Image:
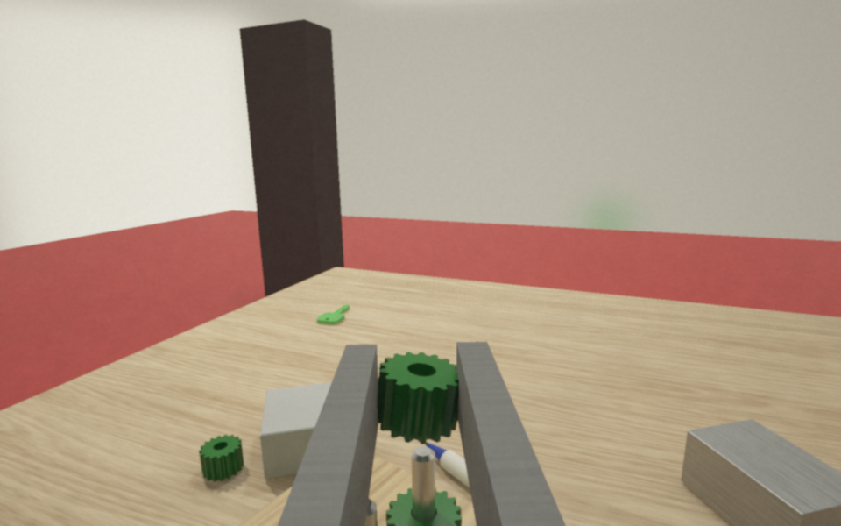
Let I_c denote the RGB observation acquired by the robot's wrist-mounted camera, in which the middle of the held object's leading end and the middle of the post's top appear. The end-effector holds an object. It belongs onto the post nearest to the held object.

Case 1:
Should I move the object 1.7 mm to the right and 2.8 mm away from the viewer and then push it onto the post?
Not yet. Swing the object's upper end 7° to the left, pivoting on its lower end. Then make that move, and push it straight on.
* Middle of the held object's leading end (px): [415, 419]
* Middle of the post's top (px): [423, 451]
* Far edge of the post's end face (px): [422, 446]
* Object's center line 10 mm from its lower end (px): [420, 382]
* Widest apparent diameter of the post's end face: 16 px
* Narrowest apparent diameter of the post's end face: 10 px
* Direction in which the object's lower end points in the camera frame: [-0.11, 0.97, 0.23]
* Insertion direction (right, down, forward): [0.01, 0.97, 0.24]
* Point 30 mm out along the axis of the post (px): [421, 342]
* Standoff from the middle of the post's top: 11.0 mm
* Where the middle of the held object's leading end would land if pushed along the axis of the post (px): [416, 458]
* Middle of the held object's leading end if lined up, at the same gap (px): [422, 412]
